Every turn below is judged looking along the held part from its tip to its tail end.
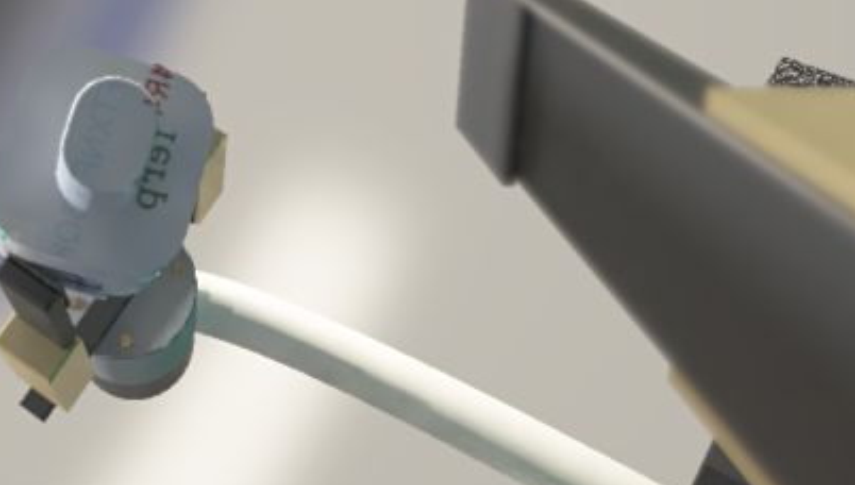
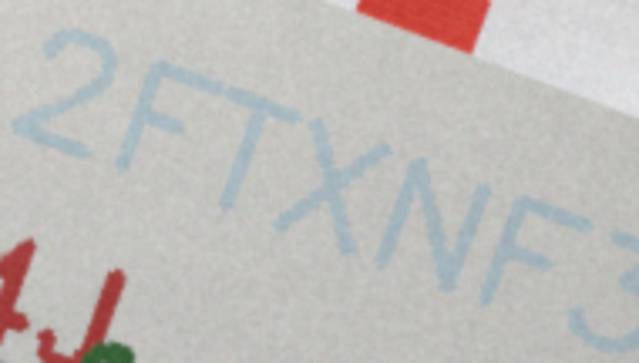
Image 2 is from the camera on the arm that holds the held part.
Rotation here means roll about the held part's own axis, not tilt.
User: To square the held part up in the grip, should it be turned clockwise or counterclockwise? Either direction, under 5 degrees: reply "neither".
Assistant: Clockwise
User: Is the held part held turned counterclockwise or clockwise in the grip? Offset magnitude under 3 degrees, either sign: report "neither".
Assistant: Counterclockwise
